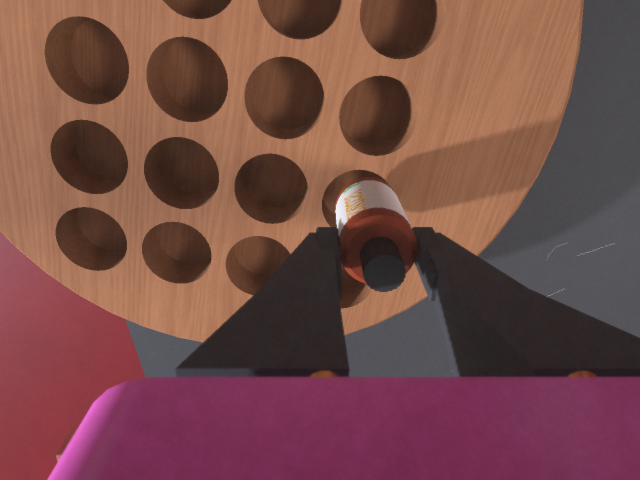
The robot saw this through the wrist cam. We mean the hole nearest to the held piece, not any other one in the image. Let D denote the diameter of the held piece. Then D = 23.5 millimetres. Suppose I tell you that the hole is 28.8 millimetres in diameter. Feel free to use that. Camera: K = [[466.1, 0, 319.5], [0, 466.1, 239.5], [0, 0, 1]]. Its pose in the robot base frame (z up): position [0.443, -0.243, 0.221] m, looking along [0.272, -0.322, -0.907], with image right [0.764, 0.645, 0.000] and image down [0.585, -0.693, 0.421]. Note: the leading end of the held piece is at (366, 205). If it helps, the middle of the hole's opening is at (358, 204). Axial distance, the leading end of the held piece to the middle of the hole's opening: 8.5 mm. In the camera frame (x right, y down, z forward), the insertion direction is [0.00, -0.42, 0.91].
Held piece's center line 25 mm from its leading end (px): (373, 232)
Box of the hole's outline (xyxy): [321, 169, 394, 237]
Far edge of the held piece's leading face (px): (371, 228)
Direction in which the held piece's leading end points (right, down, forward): [-0.01, -0.42, 0.91]
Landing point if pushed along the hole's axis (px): (364, 197)
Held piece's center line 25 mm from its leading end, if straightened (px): (373, 232)
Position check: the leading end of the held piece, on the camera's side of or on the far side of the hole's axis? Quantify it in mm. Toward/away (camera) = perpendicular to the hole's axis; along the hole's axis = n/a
2.4 mm to the camera's side
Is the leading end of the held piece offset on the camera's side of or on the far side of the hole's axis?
Camera's side
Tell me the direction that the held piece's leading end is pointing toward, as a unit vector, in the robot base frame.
[0.00, 0.00, -1.00]
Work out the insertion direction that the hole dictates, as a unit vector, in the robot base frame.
[0.00, 0.00, -1.00]
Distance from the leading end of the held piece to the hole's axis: 3.9 mm
